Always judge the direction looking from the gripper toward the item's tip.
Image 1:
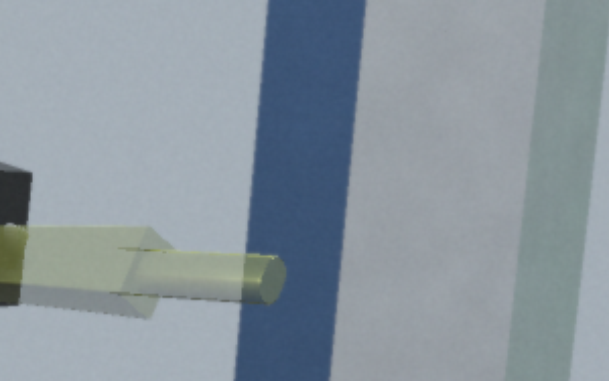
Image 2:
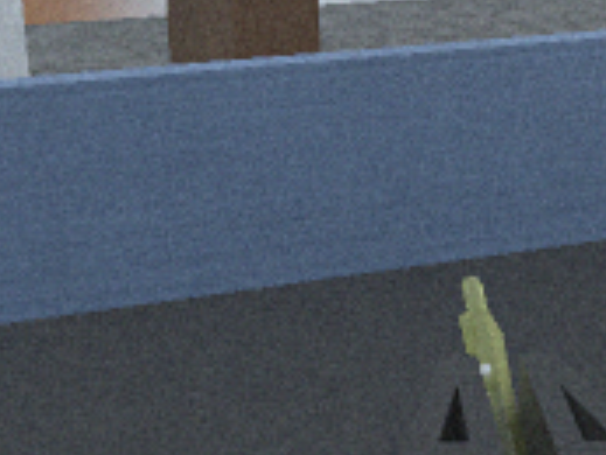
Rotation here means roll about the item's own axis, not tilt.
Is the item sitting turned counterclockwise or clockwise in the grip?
Counterclockwise
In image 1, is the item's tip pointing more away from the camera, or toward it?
Toward
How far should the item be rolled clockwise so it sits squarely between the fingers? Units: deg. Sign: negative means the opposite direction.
29.7
